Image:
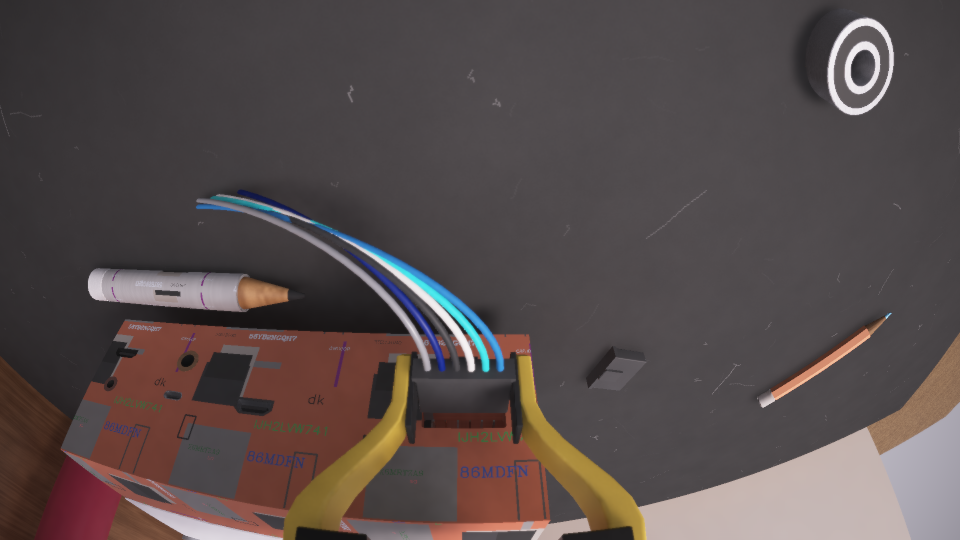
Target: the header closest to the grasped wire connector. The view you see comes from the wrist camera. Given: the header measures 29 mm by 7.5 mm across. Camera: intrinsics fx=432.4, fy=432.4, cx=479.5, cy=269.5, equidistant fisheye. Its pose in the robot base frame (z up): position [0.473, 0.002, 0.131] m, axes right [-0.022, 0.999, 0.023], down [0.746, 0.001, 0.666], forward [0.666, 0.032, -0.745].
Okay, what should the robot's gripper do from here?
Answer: It's lined up and straight, so push it straight in.

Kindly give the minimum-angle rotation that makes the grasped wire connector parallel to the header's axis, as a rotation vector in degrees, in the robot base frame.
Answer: [0, 0, 0]

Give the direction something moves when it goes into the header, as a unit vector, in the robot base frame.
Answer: [1.00, -0.01, 0.00]

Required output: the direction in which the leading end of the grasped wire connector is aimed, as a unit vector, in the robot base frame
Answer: [1.00, -0.01, 0.00]

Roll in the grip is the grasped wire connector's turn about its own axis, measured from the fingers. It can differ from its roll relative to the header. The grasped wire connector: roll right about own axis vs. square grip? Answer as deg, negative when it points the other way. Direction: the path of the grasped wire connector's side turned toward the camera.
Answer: 0

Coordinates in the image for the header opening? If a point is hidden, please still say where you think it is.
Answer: [463, 418]

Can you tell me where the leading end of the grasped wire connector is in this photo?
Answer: [463, 404]

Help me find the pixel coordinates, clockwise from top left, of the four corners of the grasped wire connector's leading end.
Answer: [421, 395], [506, 395], [507, 413], [420, 412]

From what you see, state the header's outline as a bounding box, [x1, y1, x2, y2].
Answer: [421, 409, 506, 427]

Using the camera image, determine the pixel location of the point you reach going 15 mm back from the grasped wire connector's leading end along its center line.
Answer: [463, 379]

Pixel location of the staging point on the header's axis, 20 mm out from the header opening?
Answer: [463, 388]

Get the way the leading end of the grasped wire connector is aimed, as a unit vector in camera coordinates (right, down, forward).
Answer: [-0.03, 0.75, 0.67]

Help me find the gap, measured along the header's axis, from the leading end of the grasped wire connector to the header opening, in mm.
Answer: 9.8

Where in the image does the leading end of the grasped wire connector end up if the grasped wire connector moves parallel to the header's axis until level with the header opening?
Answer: [463, 418]

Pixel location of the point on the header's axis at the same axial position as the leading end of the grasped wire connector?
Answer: [463, 404]
